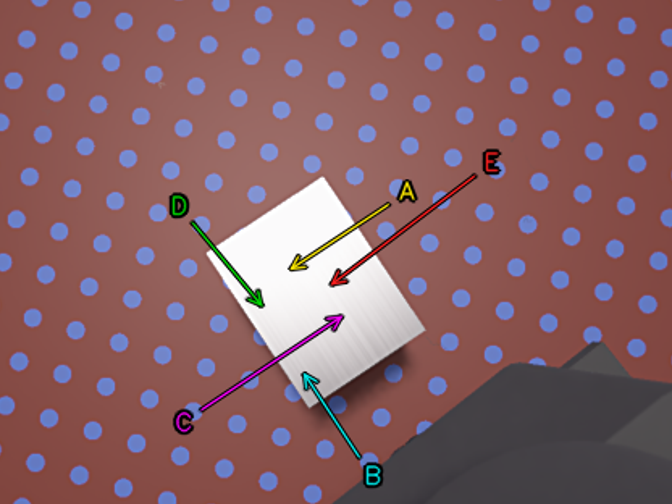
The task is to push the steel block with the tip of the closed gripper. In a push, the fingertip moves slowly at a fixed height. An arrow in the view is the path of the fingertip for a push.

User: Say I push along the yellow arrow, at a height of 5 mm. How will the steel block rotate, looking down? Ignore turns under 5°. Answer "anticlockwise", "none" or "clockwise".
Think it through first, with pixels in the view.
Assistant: The push goes from [388, 204] to [291, 268].
In the view, it goes mostly left.
The center of mass is at [315, 297].
The push's line passes above the center of mass.
Pushing left, above the center of mass, turns it counterclockwise.
Answer: anticlockwise
